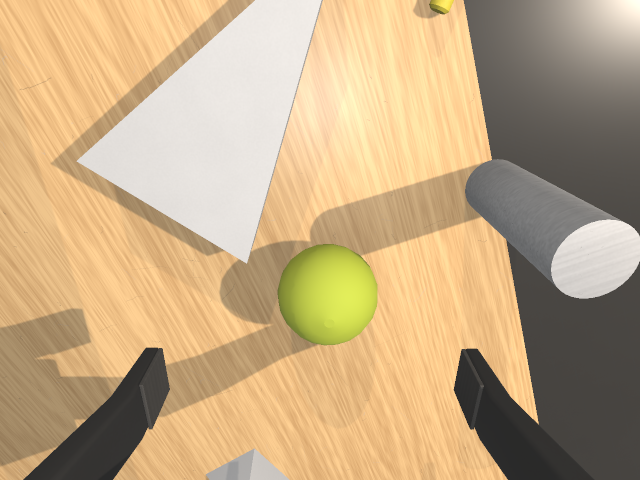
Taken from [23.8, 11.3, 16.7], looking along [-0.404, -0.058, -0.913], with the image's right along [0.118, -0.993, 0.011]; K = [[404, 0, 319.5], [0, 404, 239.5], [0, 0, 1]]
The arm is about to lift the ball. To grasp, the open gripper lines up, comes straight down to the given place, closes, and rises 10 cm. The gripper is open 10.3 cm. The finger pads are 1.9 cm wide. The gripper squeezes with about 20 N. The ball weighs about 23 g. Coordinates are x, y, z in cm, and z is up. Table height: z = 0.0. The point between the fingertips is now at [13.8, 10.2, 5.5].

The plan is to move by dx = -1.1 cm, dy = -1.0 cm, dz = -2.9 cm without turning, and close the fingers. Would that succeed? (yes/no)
no

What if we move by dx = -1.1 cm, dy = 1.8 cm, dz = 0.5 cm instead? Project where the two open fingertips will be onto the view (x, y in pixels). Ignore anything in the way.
[111, 399] and [404, 399]

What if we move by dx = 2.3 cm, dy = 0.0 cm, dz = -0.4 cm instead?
[168, 308] and [469, 309]
